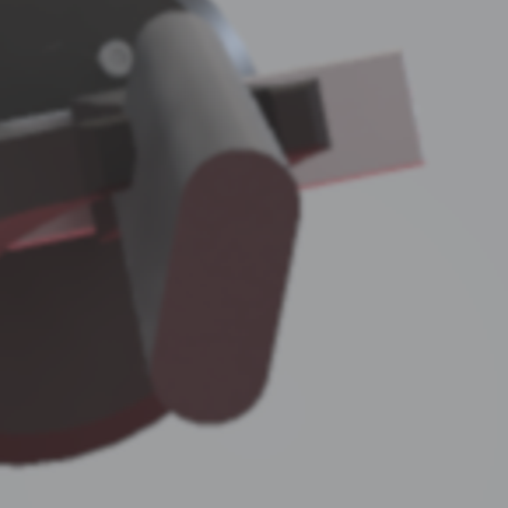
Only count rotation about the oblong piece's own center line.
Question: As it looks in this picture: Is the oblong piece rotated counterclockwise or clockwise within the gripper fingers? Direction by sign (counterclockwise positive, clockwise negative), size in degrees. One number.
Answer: -18

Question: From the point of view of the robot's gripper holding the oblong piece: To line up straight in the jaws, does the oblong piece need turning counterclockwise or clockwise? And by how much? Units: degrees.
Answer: clockwise, 18 deg
